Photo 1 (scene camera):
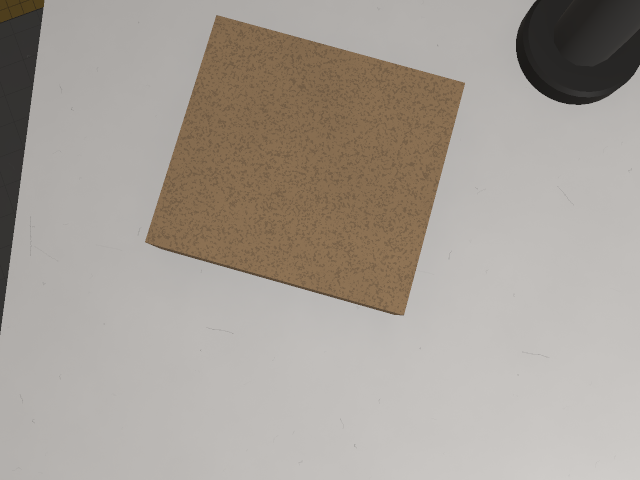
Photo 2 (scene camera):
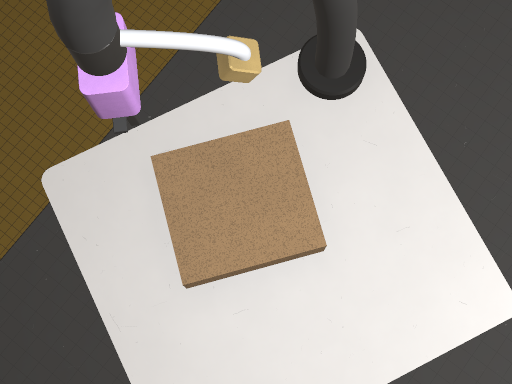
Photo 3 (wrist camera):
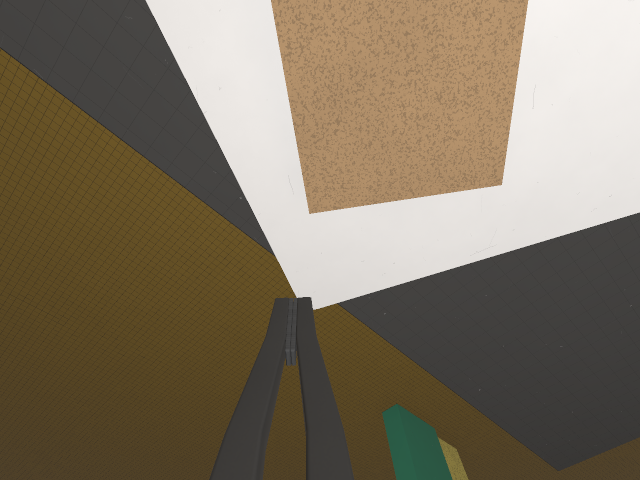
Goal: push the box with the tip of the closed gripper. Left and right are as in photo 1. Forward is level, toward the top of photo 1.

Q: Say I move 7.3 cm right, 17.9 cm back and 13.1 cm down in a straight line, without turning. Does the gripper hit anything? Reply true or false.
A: true
